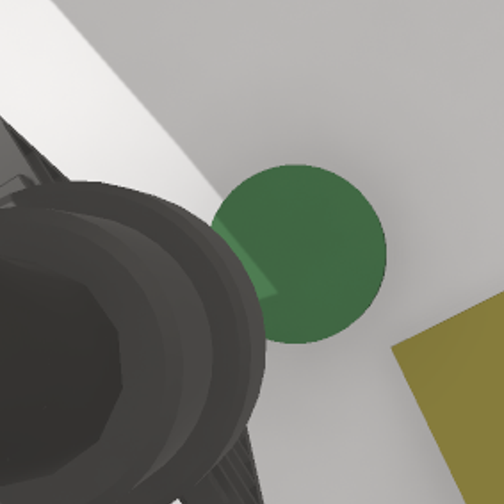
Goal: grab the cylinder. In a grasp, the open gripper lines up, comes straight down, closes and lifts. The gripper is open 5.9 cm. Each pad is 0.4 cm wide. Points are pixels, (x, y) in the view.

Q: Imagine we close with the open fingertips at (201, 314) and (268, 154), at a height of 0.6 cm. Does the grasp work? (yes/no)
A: no
